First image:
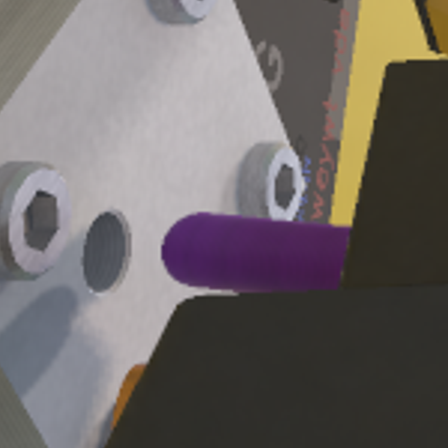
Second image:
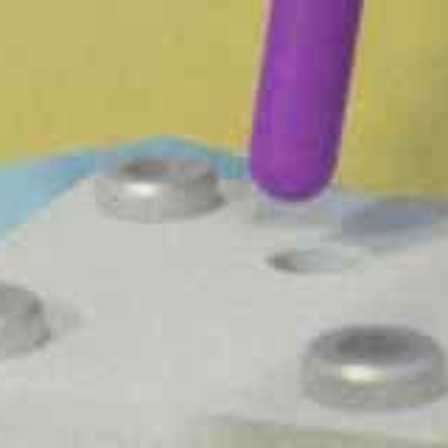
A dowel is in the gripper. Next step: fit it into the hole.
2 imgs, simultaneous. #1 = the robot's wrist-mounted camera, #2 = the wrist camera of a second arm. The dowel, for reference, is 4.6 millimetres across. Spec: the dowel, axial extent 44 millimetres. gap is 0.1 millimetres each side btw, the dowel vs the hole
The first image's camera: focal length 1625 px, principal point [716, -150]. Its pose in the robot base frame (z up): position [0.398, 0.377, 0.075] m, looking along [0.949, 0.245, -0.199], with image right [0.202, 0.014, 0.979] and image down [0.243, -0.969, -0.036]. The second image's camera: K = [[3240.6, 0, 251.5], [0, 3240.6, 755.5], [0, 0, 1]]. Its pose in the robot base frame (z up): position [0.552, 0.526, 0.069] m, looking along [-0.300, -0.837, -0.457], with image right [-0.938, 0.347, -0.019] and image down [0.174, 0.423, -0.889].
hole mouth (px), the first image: [107, 252]
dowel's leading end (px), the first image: [172, 246]
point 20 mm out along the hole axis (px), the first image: [406, 256]
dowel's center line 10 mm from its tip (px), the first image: [298, 260]
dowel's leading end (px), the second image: [285, 201]
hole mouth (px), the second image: [317, 257]
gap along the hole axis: 3.3 mm
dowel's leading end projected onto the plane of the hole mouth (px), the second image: [286, 264]
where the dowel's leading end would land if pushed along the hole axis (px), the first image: [124, 245]
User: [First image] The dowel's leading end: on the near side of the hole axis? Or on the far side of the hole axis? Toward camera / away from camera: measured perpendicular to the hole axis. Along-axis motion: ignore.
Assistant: far side
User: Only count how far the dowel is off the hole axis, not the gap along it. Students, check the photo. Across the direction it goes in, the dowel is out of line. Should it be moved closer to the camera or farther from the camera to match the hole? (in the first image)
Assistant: Closer
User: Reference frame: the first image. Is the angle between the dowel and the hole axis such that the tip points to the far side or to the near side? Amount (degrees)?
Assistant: far side, 12°
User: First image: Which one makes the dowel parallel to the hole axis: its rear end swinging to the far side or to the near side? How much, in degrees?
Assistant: far side, 12°
